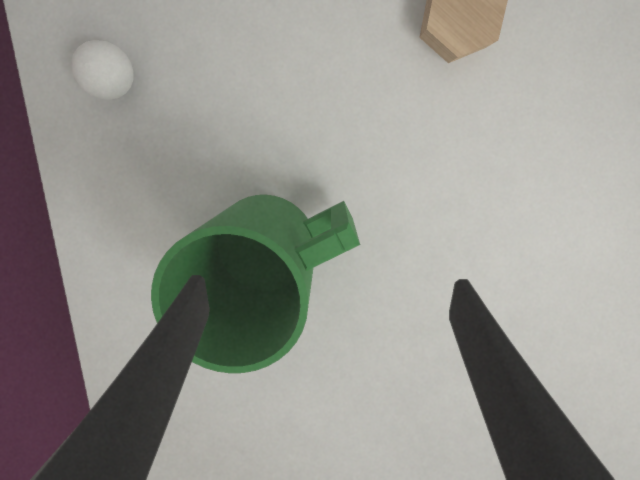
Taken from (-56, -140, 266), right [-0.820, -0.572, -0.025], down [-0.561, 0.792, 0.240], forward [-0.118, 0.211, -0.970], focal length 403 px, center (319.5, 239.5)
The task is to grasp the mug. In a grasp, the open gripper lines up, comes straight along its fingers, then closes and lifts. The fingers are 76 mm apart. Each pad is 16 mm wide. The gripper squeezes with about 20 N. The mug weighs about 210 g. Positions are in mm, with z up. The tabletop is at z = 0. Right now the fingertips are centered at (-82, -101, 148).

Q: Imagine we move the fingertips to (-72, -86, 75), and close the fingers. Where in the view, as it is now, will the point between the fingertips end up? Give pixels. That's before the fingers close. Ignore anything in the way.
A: (294, 253)

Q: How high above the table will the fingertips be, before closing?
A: 75 mm

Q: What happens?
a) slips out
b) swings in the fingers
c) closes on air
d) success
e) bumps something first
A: d
